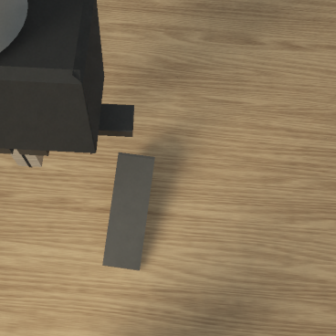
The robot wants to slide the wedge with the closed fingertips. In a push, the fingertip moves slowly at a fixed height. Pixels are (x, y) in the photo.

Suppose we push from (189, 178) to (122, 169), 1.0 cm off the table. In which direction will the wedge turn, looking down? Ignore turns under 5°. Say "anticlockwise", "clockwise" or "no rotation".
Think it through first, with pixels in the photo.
In the photo, it goes mostly left.
The center of mass is at (131, 199).
The push's line passes above the center of mass.
Pushing left, above the center of mass, turns it counterclockwise.
Answer: anticlockwise
